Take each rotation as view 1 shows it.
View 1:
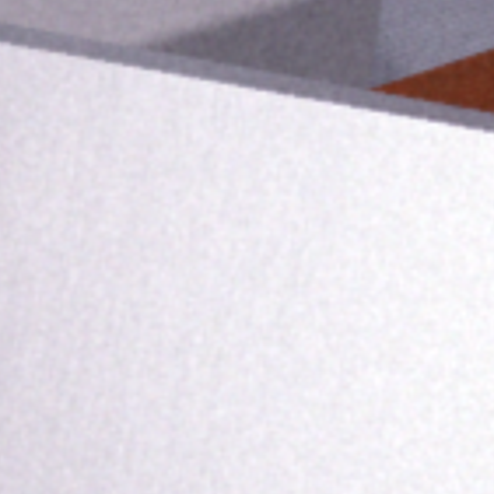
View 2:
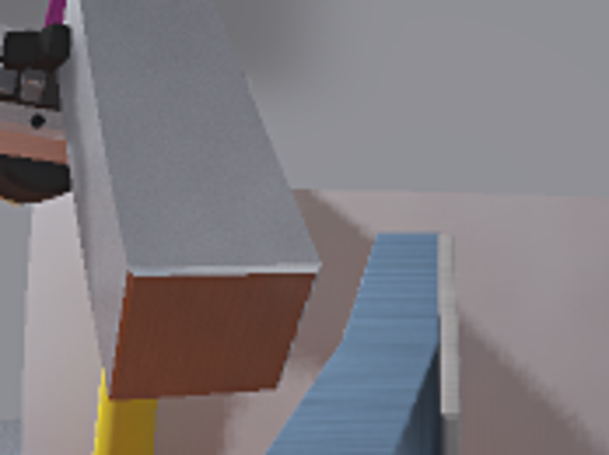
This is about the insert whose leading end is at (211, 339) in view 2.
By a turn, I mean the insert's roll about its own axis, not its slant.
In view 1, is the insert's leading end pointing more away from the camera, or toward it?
Away
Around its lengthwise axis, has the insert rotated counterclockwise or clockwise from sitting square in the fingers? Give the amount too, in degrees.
Clockwise, 10°
